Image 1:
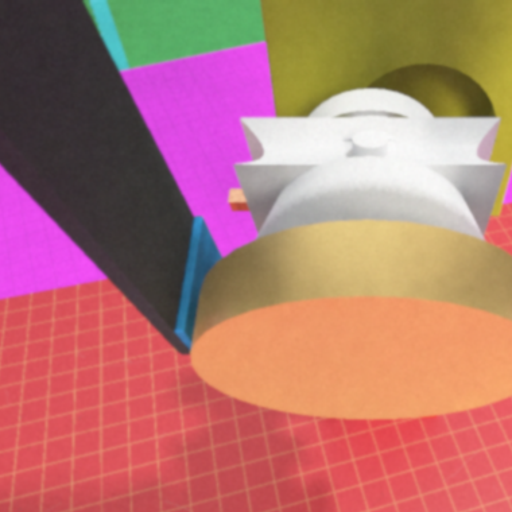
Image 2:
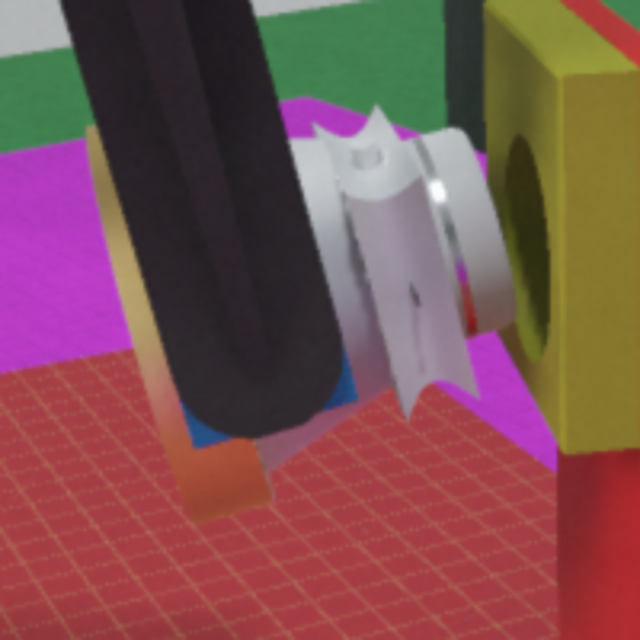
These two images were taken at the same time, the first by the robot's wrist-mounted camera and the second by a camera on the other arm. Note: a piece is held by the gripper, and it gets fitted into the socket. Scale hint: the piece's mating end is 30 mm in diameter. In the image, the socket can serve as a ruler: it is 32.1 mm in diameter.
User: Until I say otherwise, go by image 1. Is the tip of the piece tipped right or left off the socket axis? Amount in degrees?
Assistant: Right, 1 deg
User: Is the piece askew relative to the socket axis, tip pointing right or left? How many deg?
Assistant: Right, 1 deg
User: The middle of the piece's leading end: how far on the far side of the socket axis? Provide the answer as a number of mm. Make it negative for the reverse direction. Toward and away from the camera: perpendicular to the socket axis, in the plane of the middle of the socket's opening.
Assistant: -1
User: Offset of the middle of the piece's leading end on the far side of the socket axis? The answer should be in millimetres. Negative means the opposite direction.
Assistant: -1
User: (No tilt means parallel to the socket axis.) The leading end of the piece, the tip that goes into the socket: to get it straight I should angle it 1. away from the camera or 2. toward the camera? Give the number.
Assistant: 1
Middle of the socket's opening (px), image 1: (420,137)
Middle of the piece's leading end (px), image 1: (371,144)
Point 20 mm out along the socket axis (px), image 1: (425,199)
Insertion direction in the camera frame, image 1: [0.00, -0.80, 0.60]
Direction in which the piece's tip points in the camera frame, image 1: [0.00, -0.91, 0.42]
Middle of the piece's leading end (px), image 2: (487,224)
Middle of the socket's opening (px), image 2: (526,248)
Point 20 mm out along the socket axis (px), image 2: (384,259)
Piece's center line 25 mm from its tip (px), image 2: (320,273)
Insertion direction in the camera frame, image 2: [0.98, -0.06, 0.20]
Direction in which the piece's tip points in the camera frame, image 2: [0.95, -0.27, 0.16]
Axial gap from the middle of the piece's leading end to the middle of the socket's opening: 4 mm
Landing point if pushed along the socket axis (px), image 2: (511,223)
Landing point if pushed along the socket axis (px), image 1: (371,134)
